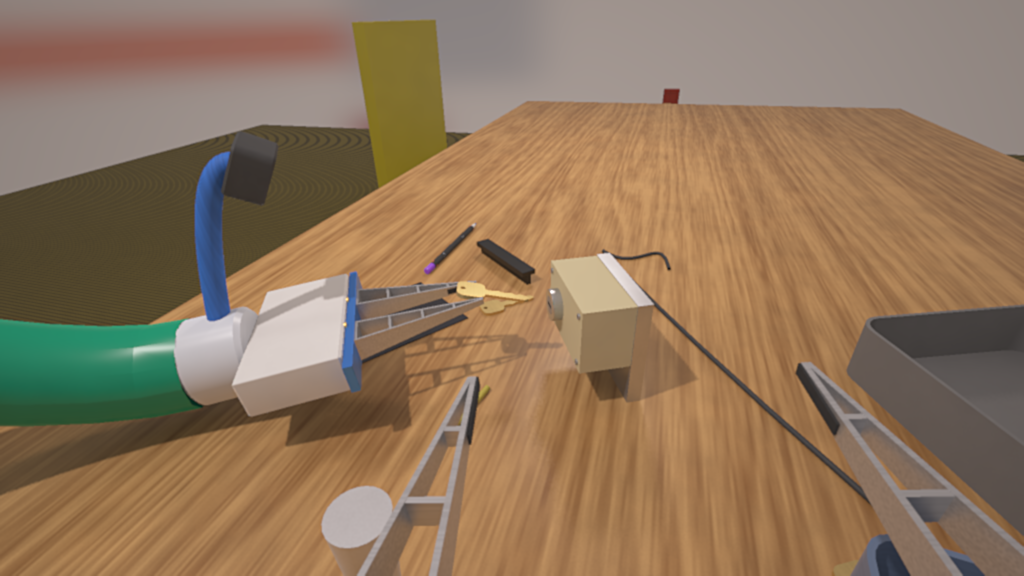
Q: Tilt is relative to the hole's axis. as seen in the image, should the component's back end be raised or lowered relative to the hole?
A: it should be lowered.

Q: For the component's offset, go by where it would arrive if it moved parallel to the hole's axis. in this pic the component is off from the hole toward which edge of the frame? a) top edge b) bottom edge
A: a

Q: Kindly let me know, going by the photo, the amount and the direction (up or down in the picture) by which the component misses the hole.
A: Up, 6.2 mm

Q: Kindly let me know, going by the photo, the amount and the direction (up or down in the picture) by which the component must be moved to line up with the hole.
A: Down, 6.2 mm
